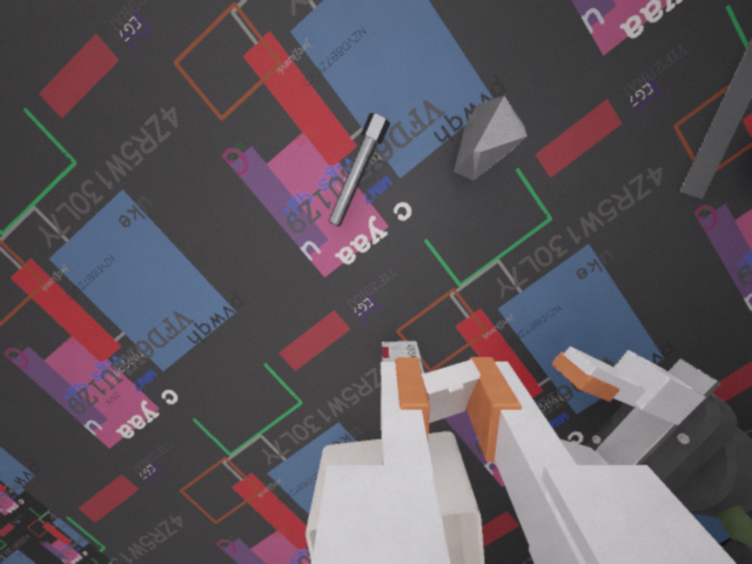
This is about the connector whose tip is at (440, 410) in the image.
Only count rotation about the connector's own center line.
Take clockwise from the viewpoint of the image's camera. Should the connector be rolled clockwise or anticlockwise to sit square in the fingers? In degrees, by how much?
Clockwise, 18°
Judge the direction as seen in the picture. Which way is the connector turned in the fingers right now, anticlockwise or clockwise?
Anticlockwise
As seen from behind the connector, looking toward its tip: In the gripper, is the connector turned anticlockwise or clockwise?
Anticlockwise
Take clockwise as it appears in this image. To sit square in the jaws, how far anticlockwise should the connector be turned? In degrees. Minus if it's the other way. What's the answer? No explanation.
-18
